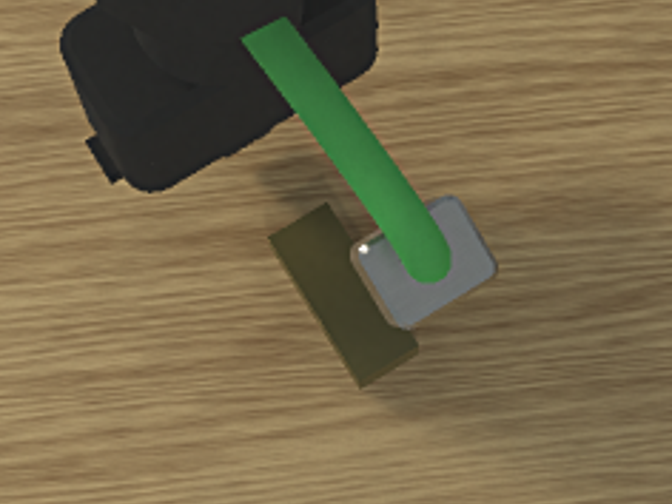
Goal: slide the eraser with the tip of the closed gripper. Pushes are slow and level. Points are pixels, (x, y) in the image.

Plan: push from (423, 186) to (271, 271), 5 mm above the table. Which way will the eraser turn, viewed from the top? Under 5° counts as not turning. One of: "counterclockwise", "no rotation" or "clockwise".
counterclockwise
